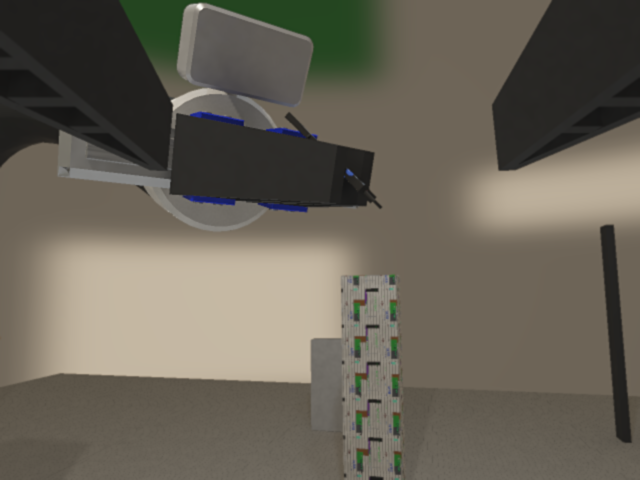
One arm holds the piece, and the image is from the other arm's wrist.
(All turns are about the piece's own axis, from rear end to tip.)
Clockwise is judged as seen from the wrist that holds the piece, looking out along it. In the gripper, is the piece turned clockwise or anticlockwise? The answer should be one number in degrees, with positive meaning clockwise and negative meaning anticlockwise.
-29
